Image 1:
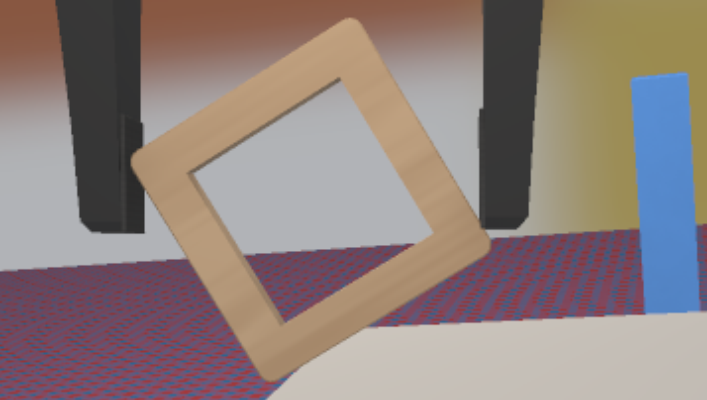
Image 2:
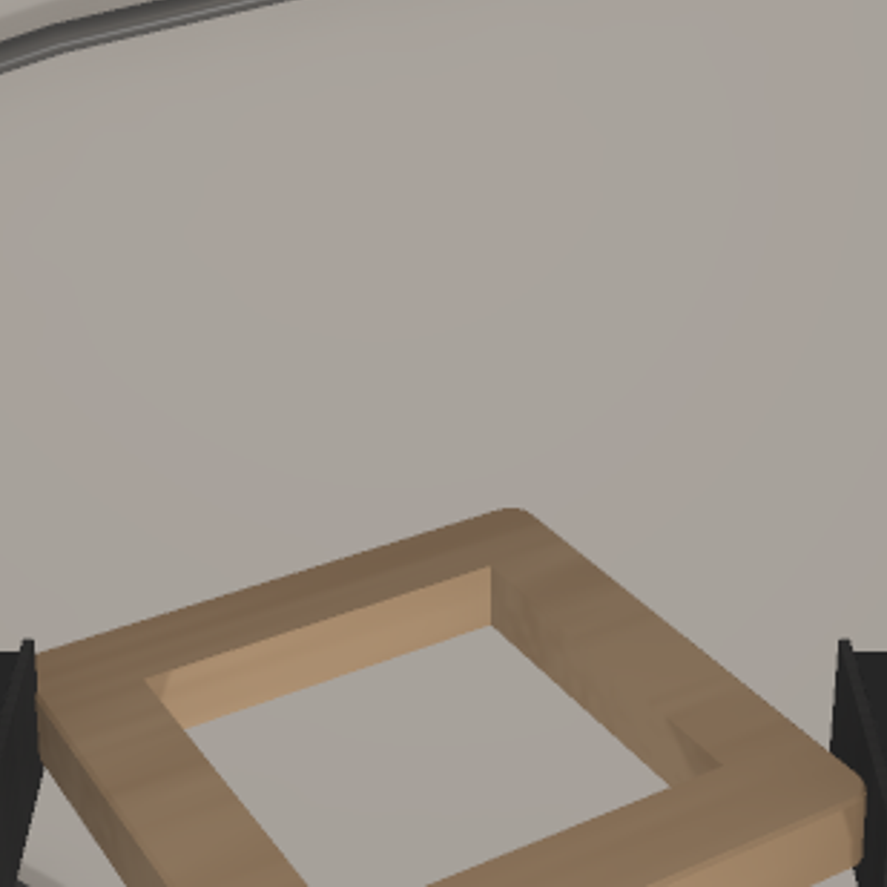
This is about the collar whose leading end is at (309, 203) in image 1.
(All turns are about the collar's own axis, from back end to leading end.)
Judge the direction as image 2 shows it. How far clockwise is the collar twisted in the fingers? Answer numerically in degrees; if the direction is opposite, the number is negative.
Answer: -31
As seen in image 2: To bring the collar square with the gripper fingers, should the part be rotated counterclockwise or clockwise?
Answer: clockwise
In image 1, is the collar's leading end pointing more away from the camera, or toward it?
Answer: toward
